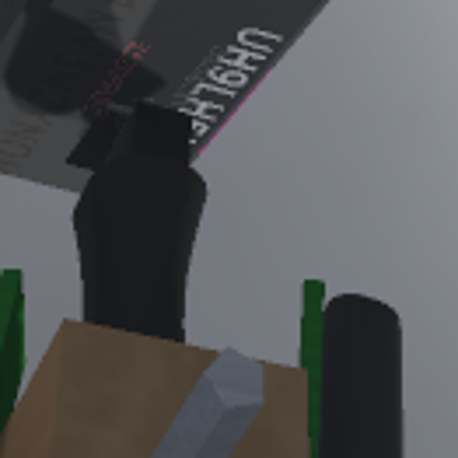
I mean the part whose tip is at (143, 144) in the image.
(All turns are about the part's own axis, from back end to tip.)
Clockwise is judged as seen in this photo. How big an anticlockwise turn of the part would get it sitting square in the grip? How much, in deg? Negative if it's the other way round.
+21
